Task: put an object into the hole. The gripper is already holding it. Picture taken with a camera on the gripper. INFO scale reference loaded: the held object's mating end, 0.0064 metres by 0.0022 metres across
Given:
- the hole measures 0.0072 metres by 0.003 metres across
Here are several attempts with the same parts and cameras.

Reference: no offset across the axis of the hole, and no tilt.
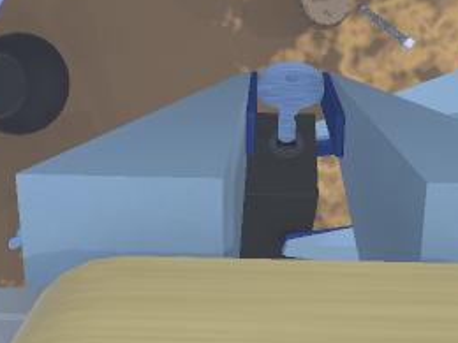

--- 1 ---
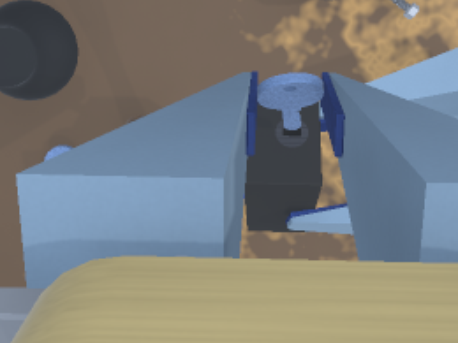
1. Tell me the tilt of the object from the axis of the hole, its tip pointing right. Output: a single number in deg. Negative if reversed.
+4
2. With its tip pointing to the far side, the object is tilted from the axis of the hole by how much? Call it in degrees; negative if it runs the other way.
+4
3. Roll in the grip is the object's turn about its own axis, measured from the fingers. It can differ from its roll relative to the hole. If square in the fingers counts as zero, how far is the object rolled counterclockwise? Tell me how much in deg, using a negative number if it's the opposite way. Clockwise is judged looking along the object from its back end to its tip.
+6
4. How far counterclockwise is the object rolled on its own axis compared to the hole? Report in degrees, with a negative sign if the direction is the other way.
+6
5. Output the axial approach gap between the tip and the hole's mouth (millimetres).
8

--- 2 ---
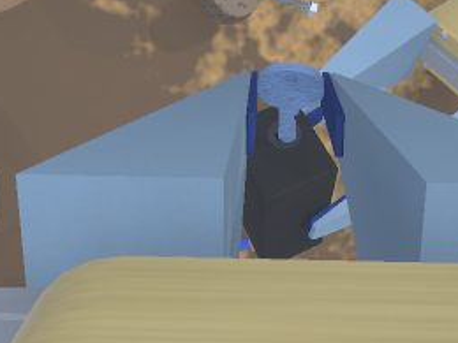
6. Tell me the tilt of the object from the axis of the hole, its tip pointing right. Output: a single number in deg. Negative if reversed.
0
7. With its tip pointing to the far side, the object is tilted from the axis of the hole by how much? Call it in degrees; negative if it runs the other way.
0
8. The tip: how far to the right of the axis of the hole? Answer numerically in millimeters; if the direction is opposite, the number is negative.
+1
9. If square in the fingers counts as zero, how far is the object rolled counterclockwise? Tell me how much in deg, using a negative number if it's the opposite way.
-3
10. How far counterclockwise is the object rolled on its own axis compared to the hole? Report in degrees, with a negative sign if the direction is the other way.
-30
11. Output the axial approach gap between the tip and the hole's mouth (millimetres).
1

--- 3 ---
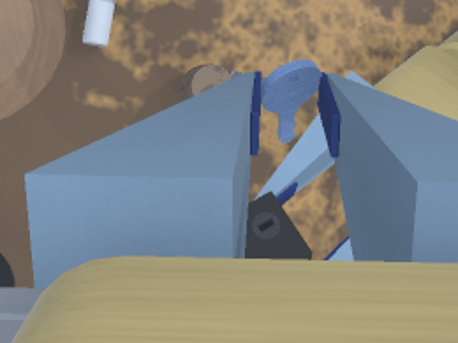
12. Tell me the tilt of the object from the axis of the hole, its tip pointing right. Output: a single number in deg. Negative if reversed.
0
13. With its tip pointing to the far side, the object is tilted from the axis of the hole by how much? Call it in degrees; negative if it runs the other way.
0
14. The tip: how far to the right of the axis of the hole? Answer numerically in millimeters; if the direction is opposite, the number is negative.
+6
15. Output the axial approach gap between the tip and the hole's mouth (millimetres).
65

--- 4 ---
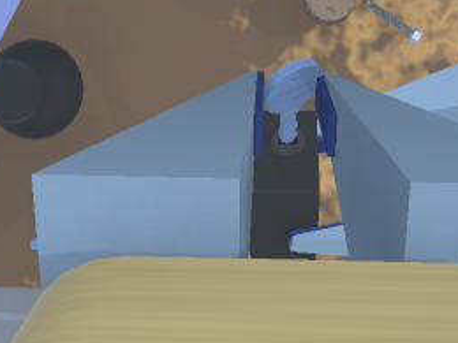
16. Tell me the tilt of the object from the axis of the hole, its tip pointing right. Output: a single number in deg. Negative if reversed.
-3
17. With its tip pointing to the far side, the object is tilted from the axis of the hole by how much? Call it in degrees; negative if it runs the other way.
0
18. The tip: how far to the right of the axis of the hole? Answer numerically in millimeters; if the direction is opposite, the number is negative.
0
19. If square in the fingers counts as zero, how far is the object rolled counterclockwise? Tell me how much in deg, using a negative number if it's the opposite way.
+31
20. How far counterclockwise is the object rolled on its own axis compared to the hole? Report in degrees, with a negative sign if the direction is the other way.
+31
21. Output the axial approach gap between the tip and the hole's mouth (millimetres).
4

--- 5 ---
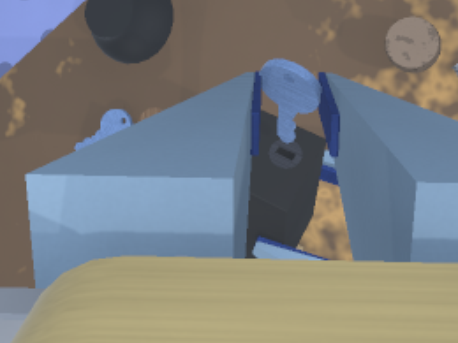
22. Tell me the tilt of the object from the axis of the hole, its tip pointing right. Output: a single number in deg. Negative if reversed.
0
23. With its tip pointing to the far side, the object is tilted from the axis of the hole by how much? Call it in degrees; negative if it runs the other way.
0
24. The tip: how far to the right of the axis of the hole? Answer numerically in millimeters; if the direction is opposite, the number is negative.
0
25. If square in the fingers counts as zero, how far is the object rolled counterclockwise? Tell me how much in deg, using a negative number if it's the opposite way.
-27
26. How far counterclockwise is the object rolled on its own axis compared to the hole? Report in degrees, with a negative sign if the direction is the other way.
0
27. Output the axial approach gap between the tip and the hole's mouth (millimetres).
10

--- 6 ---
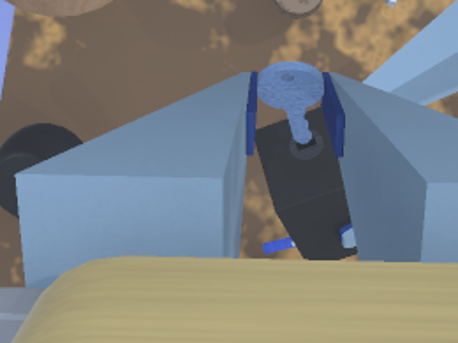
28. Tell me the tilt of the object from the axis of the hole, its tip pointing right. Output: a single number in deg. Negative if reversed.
-4
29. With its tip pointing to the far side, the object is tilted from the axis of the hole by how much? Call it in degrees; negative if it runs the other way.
-3
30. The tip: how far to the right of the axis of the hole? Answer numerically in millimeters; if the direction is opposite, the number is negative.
0
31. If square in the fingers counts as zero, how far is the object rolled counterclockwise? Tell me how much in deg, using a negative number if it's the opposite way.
-1
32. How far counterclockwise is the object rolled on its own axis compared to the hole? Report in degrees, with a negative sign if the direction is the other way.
-16
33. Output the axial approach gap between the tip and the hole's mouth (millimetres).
3

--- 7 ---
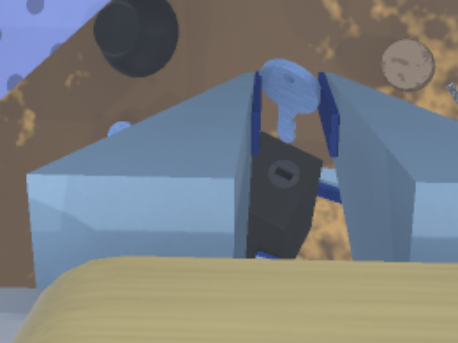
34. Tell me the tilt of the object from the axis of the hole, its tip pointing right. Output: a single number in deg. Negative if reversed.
0
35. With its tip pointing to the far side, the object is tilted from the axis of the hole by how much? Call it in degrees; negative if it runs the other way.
0
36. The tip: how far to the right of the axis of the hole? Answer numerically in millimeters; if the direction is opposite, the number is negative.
0
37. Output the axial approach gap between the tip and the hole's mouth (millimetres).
26
